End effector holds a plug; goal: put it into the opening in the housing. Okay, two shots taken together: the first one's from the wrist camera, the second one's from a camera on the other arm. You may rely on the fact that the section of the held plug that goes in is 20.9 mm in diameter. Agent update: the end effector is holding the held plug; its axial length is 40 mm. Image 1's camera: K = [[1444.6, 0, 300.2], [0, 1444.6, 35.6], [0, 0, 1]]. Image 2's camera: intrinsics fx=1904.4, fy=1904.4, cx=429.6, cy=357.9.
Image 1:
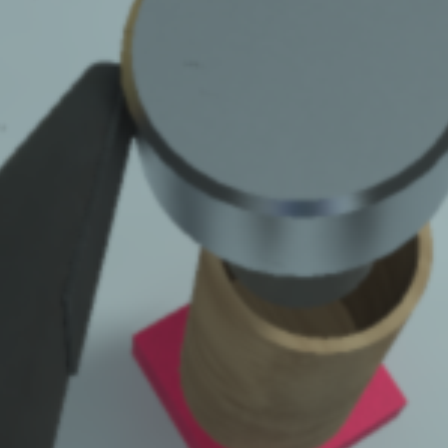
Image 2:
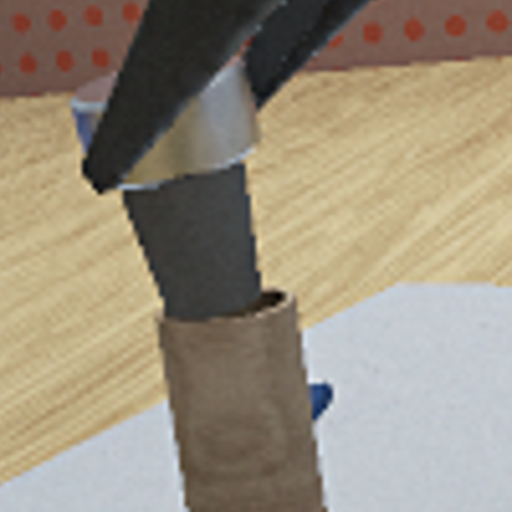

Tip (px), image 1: [300, 232]
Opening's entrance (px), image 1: [319, 240]
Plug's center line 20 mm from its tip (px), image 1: [300, 149]
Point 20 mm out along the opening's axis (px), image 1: [349, 162]
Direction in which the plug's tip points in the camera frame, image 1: [0.00, 0.50, 0.87]
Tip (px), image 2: [214, 301]
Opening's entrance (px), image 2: [225, 305]
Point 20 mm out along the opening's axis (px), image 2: [207, 190]
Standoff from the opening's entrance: 1 mm
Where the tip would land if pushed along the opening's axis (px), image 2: [215, 308]
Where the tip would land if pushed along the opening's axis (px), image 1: [299, 236]
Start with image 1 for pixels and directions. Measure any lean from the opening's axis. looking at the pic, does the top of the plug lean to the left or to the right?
left
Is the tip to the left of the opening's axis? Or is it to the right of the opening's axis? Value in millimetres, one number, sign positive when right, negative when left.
-2
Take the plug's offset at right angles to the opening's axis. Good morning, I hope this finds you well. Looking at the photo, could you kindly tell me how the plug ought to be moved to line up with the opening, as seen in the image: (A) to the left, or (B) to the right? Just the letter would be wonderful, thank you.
B
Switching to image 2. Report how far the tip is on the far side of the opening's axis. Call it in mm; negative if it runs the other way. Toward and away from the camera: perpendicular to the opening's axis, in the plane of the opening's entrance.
-1
